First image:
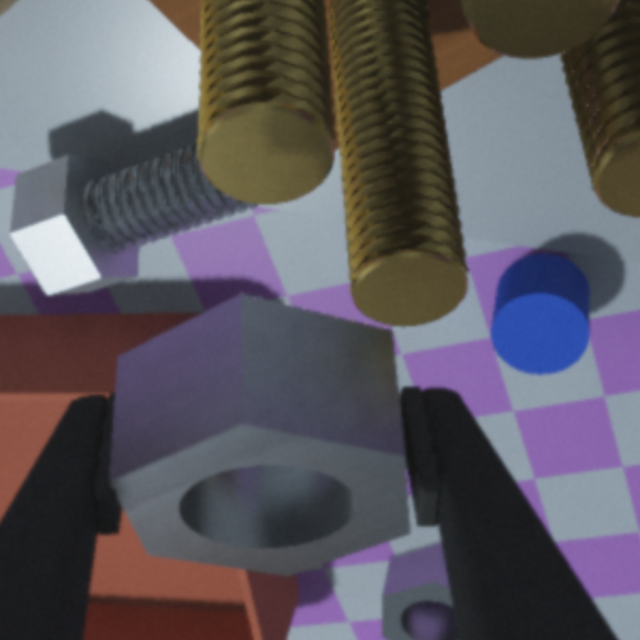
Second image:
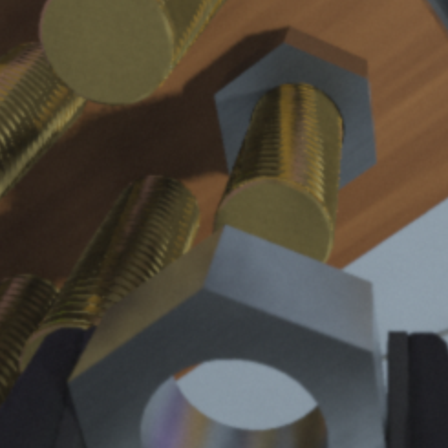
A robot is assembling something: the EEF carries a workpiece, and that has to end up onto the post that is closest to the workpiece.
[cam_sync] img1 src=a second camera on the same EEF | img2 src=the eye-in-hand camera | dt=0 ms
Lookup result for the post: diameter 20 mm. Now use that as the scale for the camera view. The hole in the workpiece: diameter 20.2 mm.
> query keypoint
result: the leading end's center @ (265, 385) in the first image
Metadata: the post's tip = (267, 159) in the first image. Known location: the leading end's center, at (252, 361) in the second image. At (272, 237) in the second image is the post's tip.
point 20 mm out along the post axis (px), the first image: (270, 268)
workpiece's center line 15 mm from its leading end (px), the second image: (237, 430)
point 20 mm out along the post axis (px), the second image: (259, 293)
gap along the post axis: 39 mm
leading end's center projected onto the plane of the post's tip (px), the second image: (278, 237)
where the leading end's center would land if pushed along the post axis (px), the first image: (260, 159)
